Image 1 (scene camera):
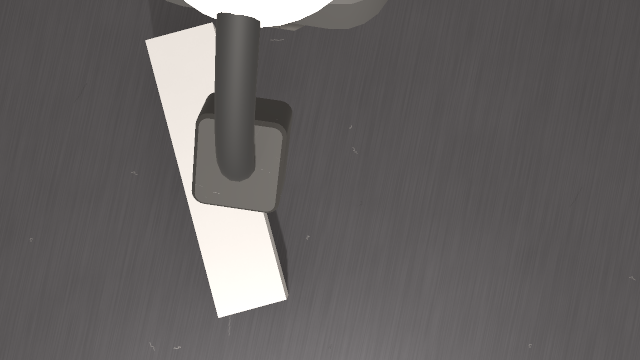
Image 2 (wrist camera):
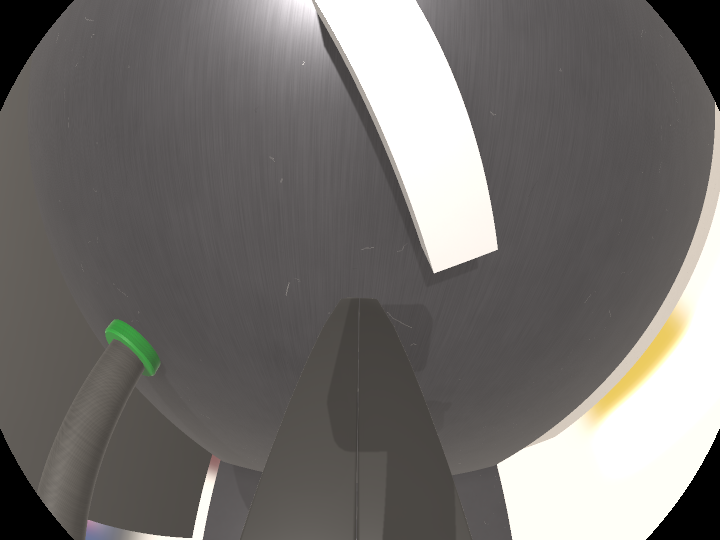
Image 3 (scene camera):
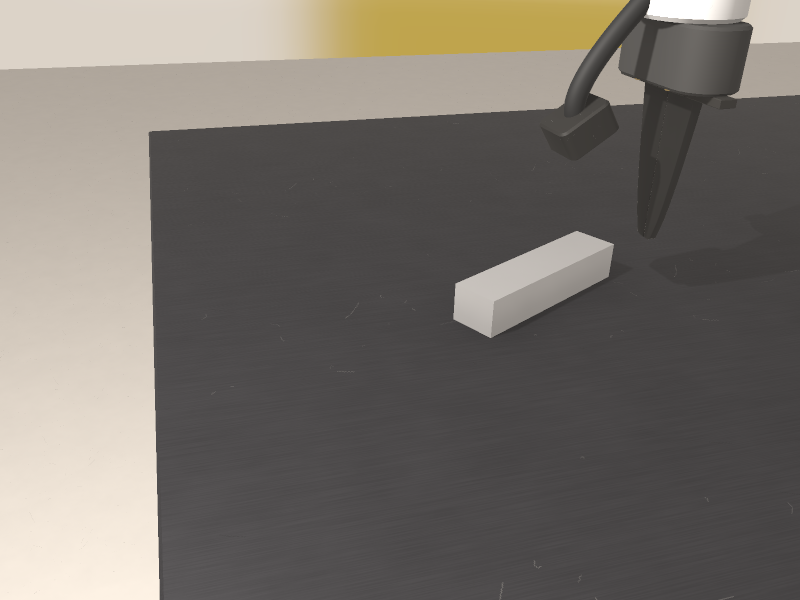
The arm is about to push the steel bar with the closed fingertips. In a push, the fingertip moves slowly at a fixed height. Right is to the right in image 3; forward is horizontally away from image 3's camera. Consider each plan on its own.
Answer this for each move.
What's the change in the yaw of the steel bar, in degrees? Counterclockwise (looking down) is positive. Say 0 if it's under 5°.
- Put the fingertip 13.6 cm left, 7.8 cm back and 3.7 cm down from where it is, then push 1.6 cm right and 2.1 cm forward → 0
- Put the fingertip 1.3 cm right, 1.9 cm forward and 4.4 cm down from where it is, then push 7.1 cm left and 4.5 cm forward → 30
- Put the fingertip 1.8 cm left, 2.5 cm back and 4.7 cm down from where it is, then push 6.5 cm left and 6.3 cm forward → 43
